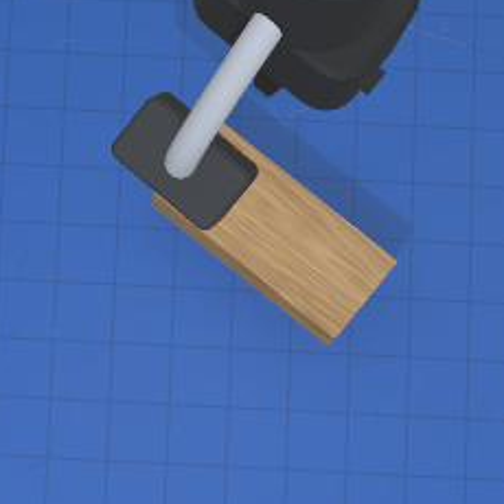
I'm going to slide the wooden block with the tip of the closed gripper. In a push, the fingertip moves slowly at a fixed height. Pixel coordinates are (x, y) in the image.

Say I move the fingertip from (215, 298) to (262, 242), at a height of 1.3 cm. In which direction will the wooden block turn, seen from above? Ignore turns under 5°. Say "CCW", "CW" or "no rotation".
no rotation
